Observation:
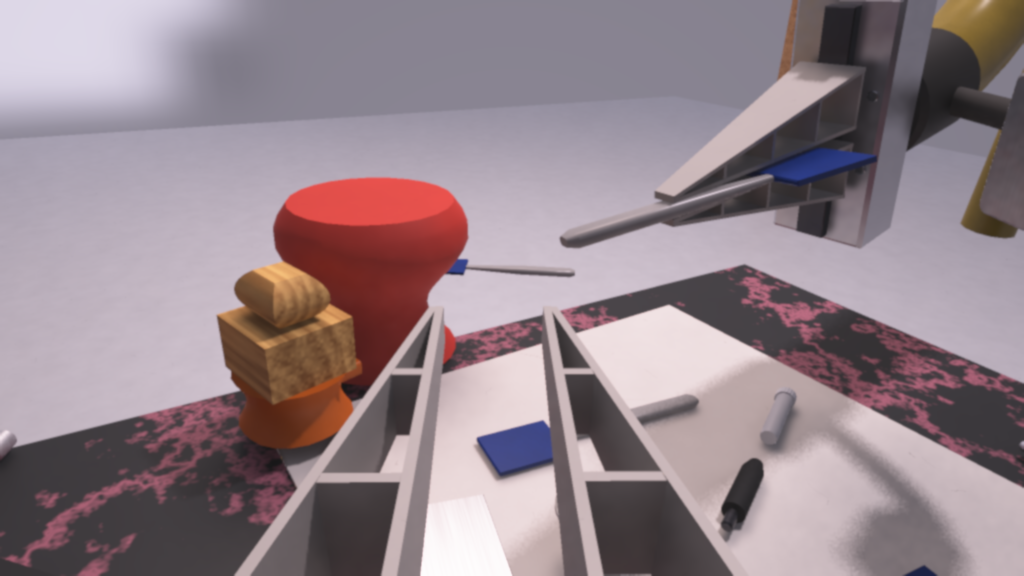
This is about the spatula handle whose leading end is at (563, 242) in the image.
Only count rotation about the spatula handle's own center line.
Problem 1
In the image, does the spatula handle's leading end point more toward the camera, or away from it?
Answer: toward

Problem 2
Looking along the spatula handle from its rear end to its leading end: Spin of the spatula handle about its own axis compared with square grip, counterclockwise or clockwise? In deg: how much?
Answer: 8° clockwise

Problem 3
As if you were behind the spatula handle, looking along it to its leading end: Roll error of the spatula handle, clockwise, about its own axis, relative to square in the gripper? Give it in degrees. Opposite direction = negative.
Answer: 8
